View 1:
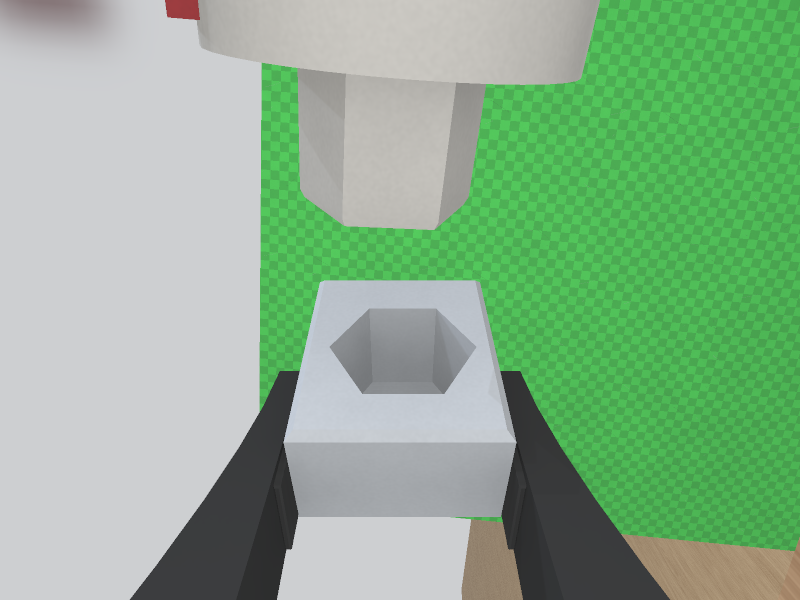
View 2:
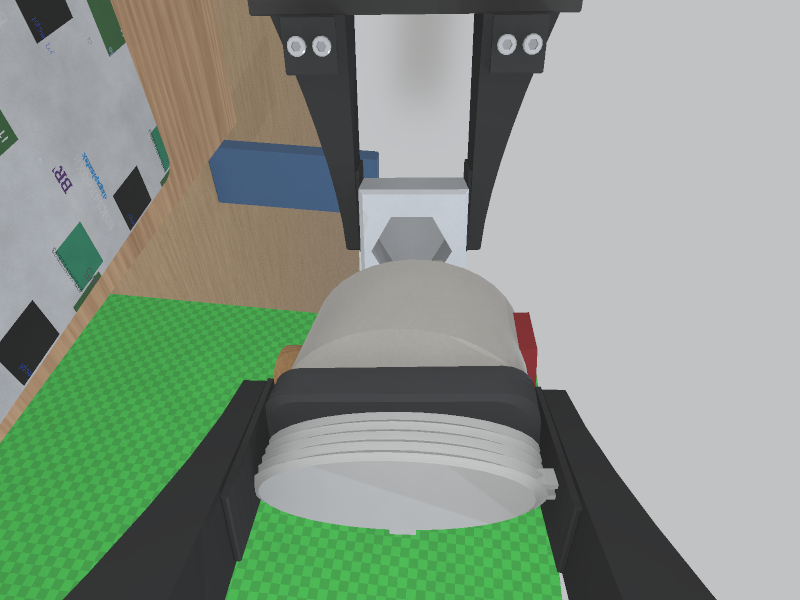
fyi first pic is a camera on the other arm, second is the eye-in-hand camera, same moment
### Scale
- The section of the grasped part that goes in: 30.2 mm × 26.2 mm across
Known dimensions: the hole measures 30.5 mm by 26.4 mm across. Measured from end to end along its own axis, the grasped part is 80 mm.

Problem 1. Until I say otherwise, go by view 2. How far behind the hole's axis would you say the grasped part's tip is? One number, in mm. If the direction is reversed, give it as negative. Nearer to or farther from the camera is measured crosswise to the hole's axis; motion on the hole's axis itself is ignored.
5.3
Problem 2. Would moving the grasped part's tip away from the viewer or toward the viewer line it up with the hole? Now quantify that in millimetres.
5.3 mm toward
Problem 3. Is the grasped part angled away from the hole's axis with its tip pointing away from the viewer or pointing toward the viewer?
toward
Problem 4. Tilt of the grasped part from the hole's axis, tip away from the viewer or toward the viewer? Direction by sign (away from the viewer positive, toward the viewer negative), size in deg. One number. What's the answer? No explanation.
-5
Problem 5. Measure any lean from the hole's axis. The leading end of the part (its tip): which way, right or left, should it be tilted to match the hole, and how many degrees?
Left, 5°
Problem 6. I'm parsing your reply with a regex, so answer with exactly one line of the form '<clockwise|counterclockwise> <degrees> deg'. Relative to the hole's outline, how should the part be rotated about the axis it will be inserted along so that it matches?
clockwise 5 deg
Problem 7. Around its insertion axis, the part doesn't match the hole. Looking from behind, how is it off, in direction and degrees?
Counter-clockwise by 5°
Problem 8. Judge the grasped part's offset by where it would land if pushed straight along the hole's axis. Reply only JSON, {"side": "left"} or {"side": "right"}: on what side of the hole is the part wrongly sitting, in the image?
{"side": "right"}
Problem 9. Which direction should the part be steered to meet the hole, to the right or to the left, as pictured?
It should be steered to the left.
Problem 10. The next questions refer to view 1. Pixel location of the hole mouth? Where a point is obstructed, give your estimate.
[403, 346]
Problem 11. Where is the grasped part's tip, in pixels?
[385, 200]
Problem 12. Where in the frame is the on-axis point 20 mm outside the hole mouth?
[403, 264]
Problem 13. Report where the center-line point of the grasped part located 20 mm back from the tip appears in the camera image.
[393, 81]
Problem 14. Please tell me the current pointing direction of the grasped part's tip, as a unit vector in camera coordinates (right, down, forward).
[-0.08, 0.86, 0.51]
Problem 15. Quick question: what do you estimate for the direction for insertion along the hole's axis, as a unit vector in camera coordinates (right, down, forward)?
[0.00, 0.81, 0.59]
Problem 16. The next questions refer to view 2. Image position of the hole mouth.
[411, 251]
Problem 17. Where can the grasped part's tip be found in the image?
[421, 295]
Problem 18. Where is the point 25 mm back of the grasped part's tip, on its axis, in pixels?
[415, 337]
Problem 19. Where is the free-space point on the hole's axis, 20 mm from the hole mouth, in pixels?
[411, 269]
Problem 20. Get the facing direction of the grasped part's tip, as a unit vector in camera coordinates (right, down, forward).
[0.11, -0.48, 0.87]
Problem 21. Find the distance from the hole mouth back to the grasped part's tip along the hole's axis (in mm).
30.3
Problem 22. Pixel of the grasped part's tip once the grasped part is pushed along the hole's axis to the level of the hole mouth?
[420, 264]
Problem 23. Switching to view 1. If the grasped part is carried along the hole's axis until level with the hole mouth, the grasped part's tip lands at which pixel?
[387, 330]
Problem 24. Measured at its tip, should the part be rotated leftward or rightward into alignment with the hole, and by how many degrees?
Rightward, 5°
